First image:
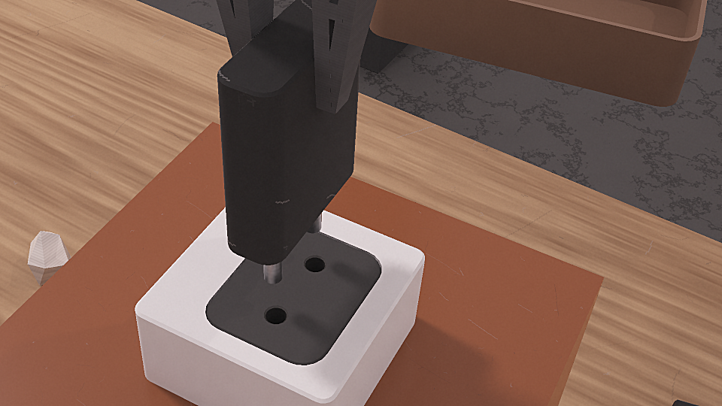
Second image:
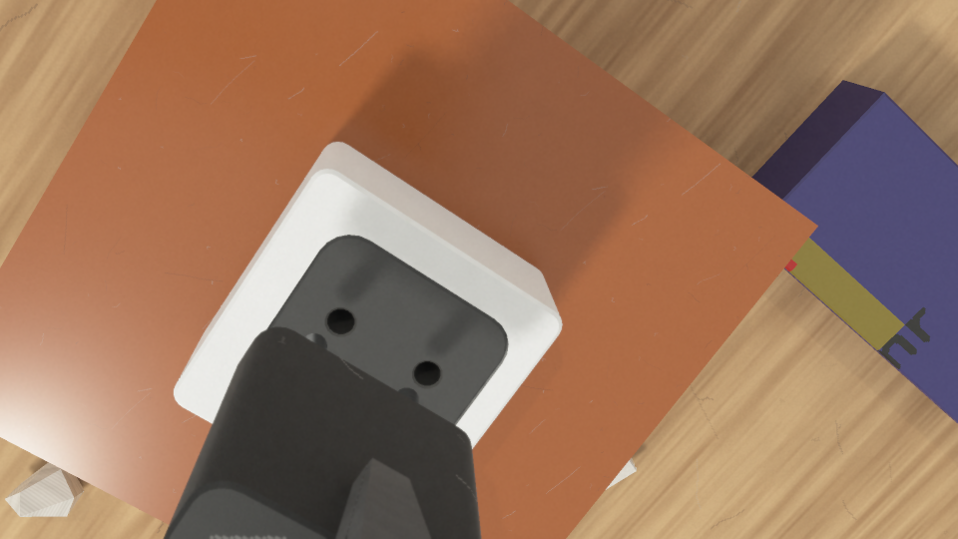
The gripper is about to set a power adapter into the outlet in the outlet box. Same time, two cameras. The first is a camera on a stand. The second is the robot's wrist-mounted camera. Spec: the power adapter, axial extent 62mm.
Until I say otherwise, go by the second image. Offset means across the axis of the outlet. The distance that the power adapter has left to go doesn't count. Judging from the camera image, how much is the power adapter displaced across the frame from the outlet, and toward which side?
4 mm toward the left
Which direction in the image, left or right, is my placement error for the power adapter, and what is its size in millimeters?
Left, 4 mm
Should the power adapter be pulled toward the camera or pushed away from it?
pulled
